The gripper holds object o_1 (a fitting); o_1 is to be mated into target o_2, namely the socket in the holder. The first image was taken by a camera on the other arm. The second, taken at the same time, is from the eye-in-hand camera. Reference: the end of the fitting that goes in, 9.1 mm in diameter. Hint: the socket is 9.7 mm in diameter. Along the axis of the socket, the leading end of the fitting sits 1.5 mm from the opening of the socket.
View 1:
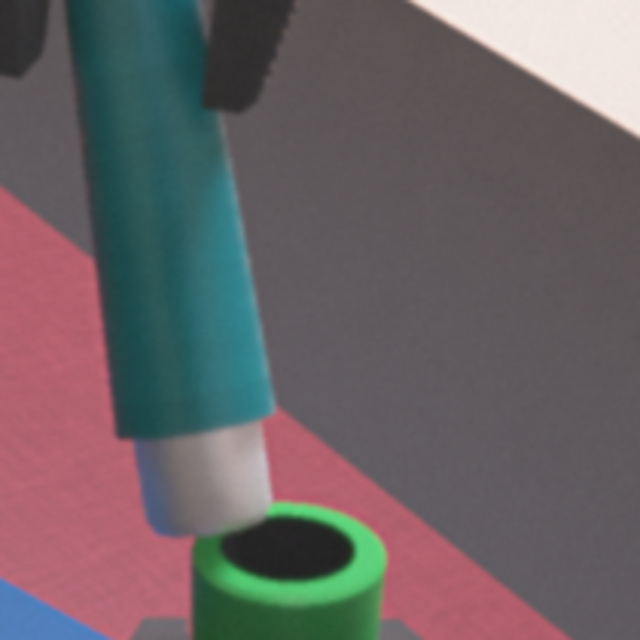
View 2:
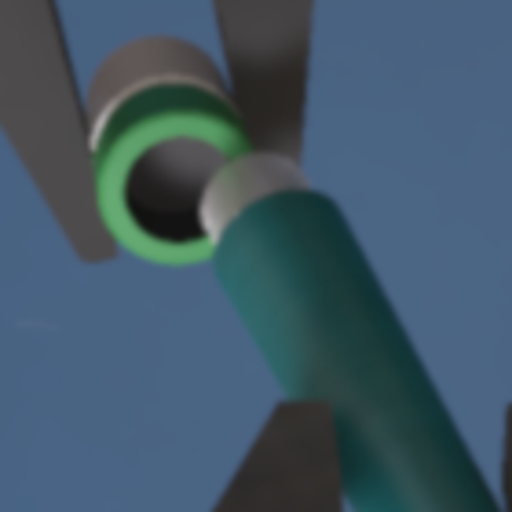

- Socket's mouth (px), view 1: (287, 547)
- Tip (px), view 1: (209, 523)
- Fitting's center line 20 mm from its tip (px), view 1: (166, 239)
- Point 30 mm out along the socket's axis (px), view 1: (311, 116)
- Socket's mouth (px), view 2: (180, 191)
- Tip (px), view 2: (249, 192)
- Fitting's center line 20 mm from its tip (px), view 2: (338, 351)
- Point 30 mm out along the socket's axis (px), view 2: (224, 353)
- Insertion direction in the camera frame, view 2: [-0.08, -0.46, 0.89]
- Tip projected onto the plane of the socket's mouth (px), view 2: (247, 185)
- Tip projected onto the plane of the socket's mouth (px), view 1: (209, 541)
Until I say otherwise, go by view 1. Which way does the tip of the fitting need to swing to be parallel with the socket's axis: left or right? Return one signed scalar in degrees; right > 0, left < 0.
-10
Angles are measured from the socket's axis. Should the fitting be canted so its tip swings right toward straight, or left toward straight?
Left
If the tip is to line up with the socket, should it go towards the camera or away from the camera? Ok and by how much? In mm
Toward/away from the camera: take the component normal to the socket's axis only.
0.5 mm towards
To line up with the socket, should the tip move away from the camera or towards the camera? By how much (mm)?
0.5 mm towards
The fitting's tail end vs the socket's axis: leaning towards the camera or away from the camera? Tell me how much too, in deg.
18° away
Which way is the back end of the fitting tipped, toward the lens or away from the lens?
Away from the lens
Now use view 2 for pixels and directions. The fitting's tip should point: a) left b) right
b
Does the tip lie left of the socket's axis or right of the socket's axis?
Right
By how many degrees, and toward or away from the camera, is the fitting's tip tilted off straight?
19 degrees, toward the camera.
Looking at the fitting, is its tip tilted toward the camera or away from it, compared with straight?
toward
